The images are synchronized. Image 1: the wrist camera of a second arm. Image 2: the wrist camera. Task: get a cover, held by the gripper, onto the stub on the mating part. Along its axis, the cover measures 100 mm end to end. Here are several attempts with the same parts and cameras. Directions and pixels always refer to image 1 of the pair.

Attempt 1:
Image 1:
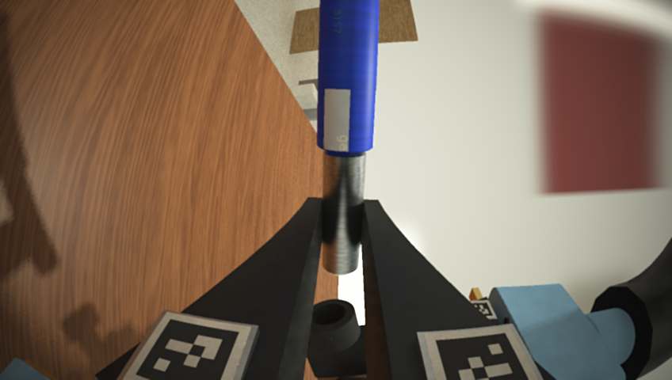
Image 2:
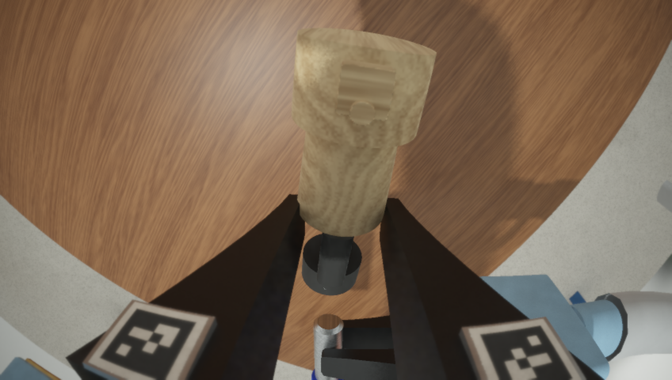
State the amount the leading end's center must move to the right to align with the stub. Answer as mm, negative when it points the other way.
5
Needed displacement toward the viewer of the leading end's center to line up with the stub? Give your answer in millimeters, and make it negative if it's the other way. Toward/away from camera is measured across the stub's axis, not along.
0
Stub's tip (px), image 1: (340, 267)

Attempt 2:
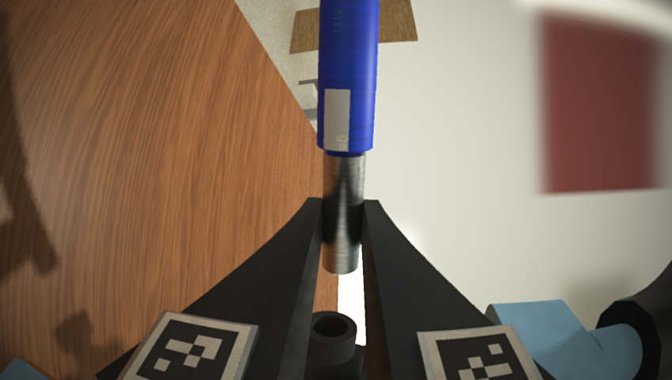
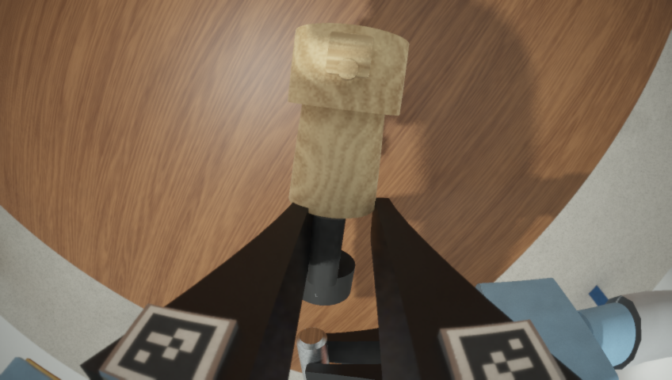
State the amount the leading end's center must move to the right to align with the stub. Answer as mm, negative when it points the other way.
4
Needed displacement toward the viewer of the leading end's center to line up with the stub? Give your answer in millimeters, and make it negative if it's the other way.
-6
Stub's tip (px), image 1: (340, 267)

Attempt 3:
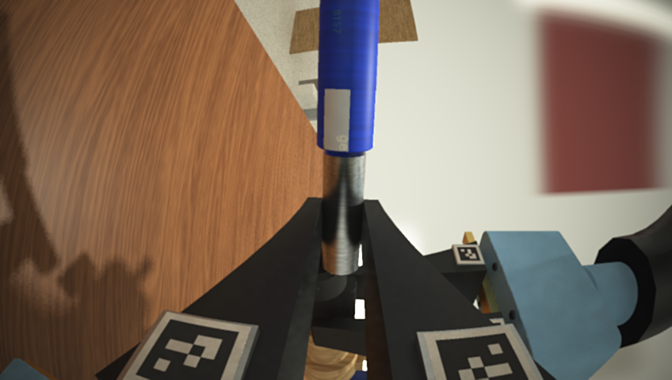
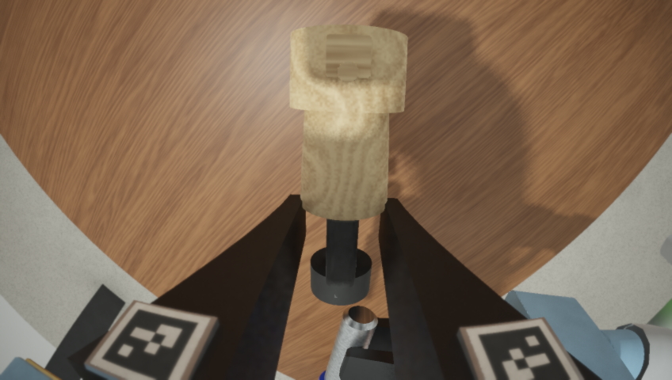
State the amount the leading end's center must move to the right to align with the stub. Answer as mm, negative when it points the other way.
10
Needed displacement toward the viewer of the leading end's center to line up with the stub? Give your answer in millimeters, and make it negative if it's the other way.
12
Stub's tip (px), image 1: (340, 267)

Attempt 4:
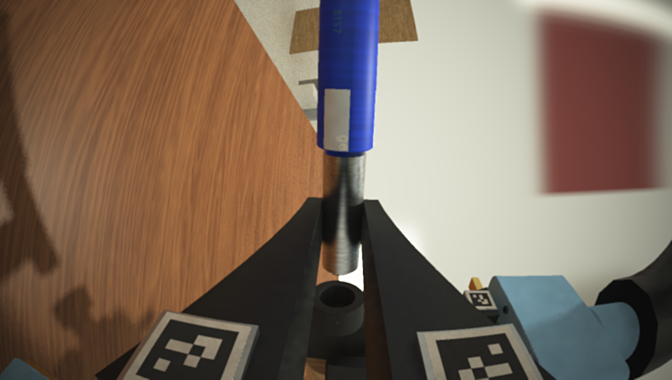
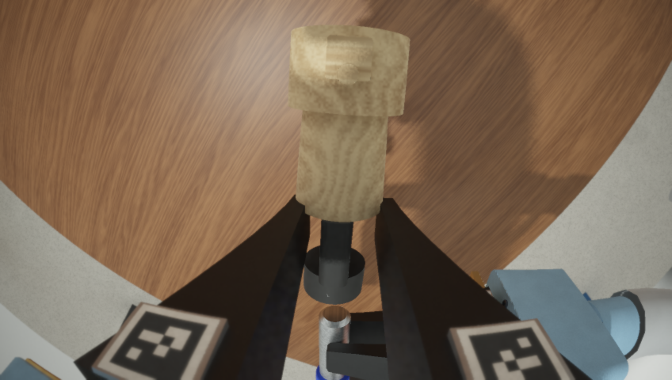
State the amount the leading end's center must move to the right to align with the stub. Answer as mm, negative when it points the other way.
1
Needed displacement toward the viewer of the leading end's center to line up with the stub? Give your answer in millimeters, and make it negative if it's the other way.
1
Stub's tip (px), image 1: (340, 267)

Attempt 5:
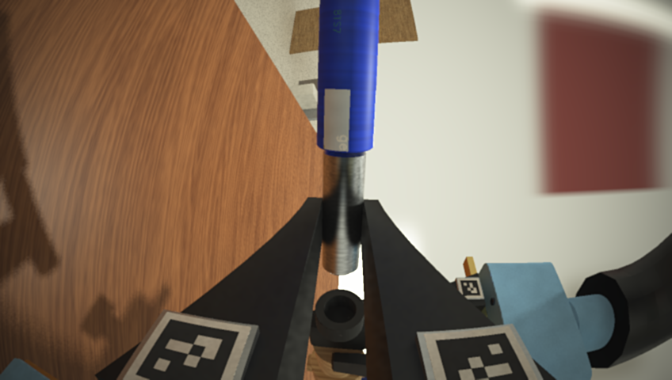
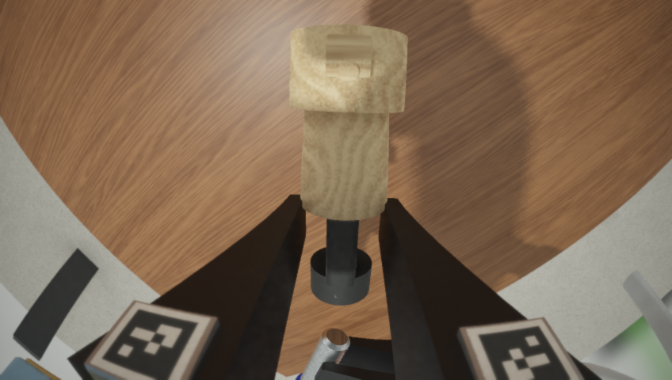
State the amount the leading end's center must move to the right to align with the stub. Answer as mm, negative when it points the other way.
-1
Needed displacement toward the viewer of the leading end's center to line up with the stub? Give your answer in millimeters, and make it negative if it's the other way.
9
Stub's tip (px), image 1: (340, 267)
